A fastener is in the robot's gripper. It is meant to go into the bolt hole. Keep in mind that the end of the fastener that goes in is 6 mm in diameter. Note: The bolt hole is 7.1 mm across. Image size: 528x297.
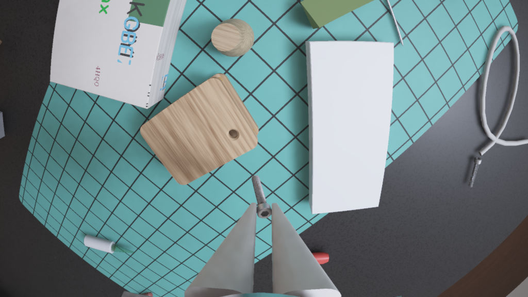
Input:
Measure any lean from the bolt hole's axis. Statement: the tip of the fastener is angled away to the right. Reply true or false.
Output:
false
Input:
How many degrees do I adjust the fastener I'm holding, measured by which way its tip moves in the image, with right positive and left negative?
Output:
12°
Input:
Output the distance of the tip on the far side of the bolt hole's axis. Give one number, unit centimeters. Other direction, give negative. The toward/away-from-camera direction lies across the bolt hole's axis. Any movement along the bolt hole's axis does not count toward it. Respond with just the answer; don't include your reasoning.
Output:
2.4
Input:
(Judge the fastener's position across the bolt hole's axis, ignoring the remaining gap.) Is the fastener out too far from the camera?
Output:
Yes
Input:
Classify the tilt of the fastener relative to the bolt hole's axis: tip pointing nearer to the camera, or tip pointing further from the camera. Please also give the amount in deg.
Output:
4° nearer
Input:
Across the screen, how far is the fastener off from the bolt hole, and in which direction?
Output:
22 mm to the right
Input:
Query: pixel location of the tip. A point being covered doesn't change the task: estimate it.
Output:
[255, 178]
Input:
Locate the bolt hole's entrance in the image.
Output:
[232, 134]
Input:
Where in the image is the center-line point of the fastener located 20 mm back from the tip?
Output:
[260, 196]
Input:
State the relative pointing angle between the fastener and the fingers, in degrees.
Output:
14
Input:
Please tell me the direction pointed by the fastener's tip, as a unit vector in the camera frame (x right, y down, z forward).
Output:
[-0.18, -0.50, 0.84]
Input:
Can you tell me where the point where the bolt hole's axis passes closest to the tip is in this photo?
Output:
[230, 142]
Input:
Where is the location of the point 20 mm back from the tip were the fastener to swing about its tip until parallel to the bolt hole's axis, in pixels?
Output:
[254, 193]
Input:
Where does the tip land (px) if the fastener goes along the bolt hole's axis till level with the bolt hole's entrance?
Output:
[256, 168]
